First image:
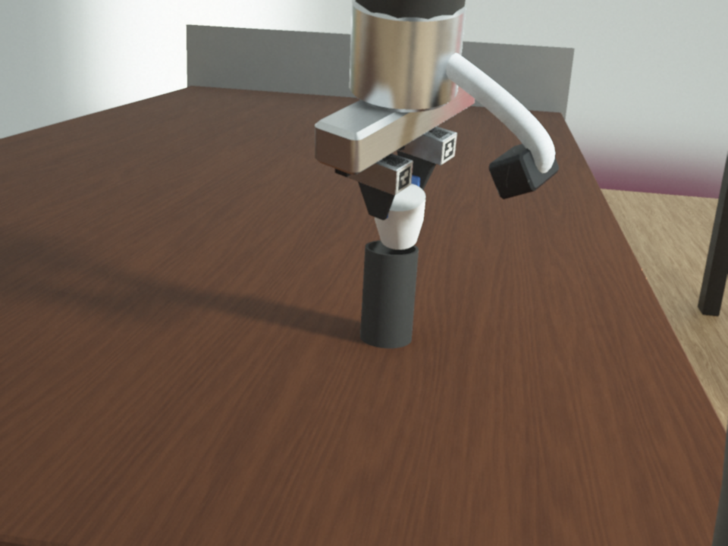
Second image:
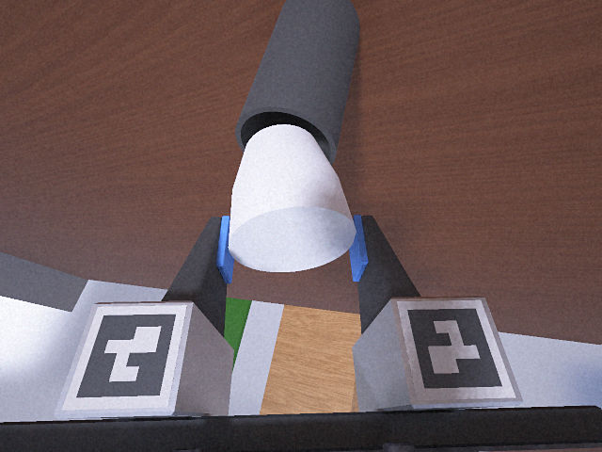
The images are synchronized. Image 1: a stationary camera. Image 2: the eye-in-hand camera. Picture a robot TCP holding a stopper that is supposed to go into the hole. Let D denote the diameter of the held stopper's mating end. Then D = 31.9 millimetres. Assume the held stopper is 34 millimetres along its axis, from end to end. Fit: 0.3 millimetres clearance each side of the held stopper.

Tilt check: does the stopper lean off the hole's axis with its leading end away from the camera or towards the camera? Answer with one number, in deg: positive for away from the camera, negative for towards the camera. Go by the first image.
20
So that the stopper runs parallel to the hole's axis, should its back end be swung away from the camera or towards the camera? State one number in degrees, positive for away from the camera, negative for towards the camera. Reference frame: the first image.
20
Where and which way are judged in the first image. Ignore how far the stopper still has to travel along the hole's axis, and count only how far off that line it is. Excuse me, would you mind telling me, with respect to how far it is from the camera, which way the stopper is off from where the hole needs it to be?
Too near the camera
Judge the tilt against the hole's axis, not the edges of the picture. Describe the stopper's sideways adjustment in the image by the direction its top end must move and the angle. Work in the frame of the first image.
Right, 3°
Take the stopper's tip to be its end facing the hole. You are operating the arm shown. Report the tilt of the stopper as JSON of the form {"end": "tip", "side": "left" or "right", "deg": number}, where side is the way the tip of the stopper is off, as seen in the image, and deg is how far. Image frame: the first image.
{"end": "tip", "side": "right", "deg": 3}
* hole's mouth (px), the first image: (391, 247)
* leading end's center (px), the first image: (398, 238)
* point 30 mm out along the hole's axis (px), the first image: (394, 204)
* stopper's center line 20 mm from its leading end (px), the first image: (398, 214)
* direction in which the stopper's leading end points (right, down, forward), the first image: [0.02, 0.78, 0.63]
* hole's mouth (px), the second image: (285, 147)
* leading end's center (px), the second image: (281, 155)
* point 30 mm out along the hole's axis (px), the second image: (263, 222)
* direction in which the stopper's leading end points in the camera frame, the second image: [-0.13, -0.83, 0.54]
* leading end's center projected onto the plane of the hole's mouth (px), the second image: (287, 137)
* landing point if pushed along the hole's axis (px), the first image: (397, 249)
